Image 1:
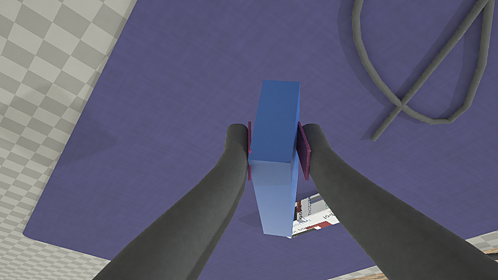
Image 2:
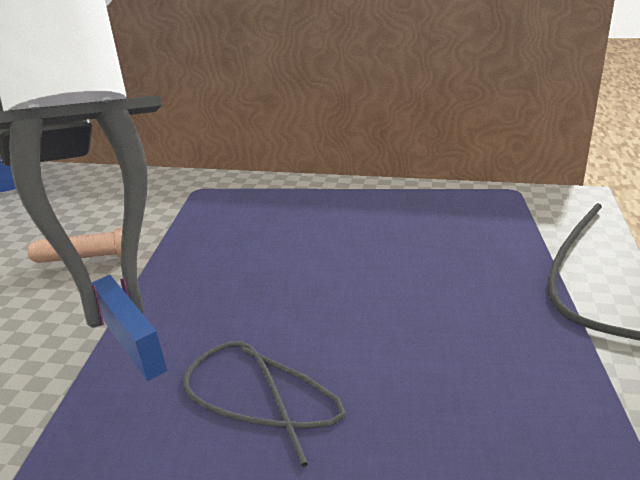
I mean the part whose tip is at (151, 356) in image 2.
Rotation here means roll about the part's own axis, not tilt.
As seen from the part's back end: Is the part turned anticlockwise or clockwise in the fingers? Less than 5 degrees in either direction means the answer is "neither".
clockwise
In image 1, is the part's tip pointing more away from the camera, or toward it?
away
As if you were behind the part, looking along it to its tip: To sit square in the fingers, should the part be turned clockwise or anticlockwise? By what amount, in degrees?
9.5 degrees anticlockwise
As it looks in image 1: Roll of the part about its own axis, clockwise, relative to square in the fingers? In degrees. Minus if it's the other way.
9.5
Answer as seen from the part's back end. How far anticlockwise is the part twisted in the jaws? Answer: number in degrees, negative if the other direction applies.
-9.5
